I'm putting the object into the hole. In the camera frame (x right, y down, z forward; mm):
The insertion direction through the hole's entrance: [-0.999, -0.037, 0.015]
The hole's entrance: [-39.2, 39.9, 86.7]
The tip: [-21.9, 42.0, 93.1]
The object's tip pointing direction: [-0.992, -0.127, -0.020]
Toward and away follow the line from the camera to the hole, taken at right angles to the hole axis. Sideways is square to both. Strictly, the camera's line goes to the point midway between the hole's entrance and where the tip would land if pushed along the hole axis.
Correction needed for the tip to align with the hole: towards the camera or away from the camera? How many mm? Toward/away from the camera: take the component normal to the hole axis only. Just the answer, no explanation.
Towards, 6.7 mm
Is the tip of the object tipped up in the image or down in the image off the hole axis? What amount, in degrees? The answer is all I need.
Up, 4°
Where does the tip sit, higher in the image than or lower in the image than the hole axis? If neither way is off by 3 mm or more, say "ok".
ok
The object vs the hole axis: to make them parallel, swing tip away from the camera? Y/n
Yes
